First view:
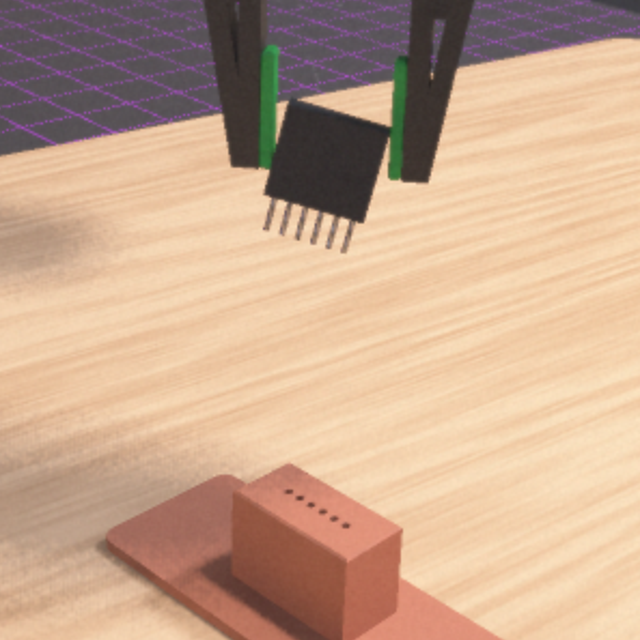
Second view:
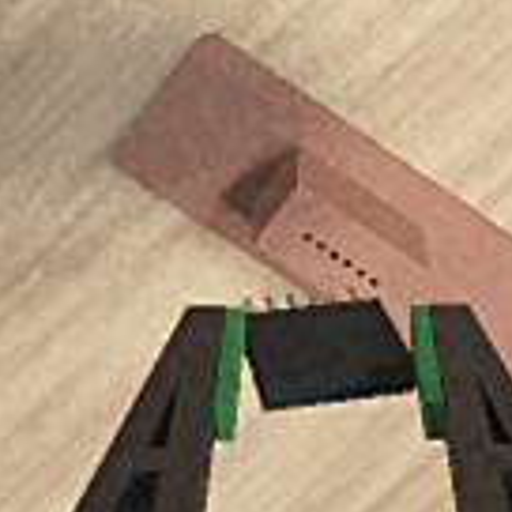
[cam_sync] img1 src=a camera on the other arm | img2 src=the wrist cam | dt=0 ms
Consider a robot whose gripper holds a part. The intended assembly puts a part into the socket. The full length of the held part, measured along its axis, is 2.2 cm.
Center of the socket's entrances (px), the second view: [340, 260]
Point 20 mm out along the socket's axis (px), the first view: [321, 397]
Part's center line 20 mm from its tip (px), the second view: [337, 380]
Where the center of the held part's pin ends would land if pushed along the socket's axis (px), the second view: [302, 166]
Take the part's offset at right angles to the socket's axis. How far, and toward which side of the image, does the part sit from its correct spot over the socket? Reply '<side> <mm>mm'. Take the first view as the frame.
left 3.5mm
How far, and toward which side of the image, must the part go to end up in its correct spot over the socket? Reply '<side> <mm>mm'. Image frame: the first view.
right 3.5mm
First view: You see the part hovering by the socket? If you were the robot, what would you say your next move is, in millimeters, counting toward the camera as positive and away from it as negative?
+16.1 mm
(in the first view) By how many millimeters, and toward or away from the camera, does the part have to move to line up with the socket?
16.1 mm toward the camera.
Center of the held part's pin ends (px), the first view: [305, 241]
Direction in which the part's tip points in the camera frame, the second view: [-0.19, -0.18, 0.97]
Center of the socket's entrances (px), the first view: [316, 507]
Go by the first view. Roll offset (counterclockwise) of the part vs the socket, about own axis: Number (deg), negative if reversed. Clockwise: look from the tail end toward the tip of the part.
37
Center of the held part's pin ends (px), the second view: [299, 295]
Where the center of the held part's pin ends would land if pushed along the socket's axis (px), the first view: [297, 451]
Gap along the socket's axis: 38.9 mm
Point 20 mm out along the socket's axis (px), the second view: [343, 328]
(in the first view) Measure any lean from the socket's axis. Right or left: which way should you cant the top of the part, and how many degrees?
Left, 12 degrees
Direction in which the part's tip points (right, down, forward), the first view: [-0.27, 0.90, 0.34]
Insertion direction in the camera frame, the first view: [-0.06, 0.92, 0.39]
